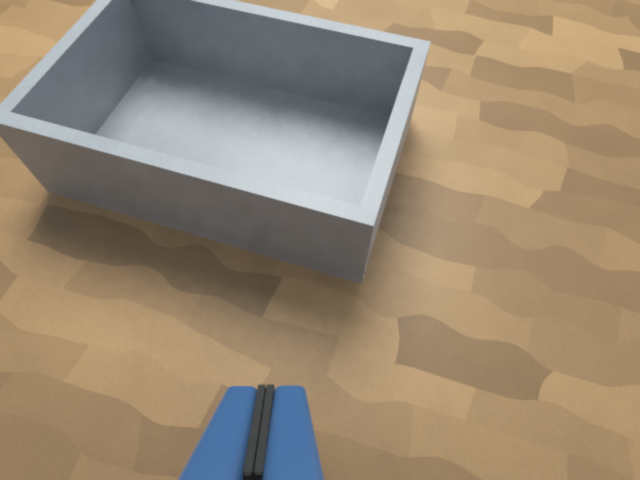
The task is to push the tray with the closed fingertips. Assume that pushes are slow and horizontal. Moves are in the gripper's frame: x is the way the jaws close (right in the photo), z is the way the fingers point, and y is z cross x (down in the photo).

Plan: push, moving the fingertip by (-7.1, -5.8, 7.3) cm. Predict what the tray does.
It slides, and turns clockwise by about 25° (seen from above).

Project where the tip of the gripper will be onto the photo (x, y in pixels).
(51, 91)

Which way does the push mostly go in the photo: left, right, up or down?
up

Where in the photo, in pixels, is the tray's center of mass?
(234, 128)

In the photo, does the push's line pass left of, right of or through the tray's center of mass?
Left of it

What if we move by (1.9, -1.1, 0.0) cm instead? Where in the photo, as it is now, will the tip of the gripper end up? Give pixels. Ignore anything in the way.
(357, 363)

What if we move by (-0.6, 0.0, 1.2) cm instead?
(245, 371)
